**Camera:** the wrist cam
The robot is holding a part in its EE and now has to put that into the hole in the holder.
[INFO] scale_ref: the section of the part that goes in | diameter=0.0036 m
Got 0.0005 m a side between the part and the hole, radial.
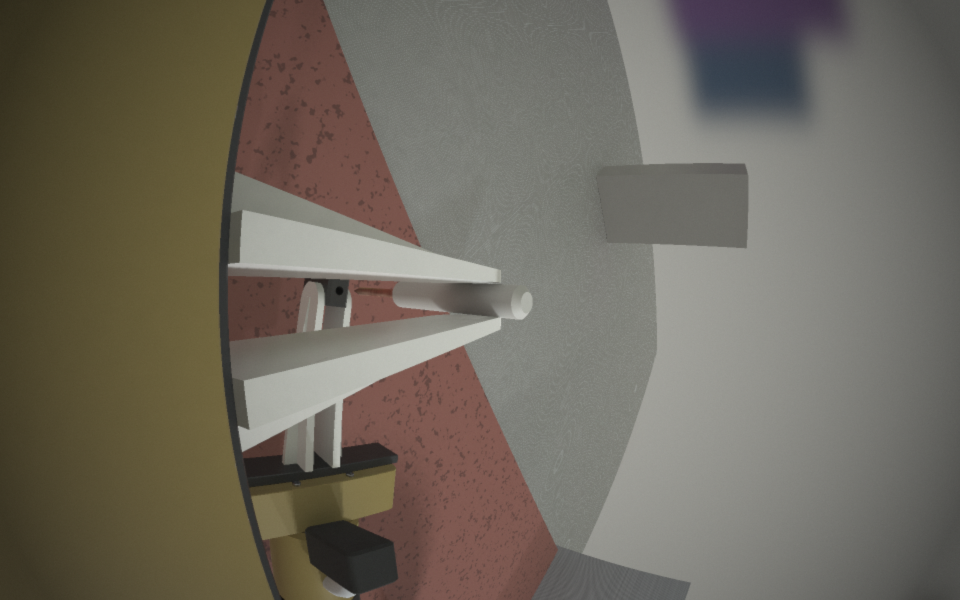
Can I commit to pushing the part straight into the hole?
Yes. It's lined up and straight, so guide it straight in.
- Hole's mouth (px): (339, 290)
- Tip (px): (354, 290)
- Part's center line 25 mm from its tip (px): (384, 292)
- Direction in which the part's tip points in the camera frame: [-0.76, -0.05, 0.65]
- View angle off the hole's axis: 28.6°
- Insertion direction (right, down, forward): [-0.76, -0.05, 0.65]
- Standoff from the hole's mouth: 15.1 mm
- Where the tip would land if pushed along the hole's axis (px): (339, 289)
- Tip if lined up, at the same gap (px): (354, 291)
